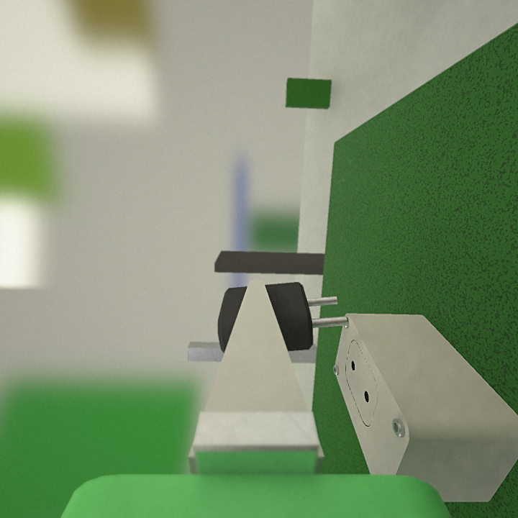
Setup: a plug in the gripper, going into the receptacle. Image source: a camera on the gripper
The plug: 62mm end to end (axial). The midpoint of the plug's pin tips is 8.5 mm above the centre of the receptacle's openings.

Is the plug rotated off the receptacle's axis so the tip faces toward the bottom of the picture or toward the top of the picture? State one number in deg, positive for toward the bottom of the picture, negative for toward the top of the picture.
-5
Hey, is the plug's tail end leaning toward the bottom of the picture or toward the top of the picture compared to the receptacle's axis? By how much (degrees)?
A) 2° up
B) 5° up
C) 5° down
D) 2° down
C
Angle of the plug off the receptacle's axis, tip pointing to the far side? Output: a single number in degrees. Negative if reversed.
-7
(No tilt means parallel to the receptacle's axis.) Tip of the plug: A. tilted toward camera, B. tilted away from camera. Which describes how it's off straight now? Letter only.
A
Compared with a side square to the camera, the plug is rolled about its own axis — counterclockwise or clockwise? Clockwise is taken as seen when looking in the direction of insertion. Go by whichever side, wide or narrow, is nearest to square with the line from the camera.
clockwise
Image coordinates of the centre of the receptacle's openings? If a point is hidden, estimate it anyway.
x=359, y=380
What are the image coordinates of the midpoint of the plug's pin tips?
x=342, y=309
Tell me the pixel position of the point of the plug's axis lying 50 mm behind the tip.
x=246, y=317
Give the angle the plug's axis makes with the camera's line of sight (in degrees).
78°
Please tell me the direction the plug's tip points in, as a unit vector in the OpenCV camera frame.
[0.99, -0.09, -0.06]
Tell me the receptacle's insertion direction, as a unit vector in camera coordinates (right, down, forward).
[1.00, 0.03, 0.03]
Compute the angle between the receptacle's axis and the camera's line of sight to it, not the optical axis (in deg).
69°
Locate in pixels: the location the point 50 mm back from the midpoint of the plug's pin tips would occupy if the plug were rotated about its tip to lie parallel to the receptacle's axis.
x=246, y=307
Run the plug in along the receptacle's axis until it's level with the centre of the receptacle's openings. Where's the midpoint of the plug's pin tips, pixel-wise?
x=358, y=310
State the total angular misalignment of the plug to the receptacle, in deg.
9°
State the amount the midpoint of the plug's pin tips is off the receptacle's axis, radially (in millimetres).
35 mm
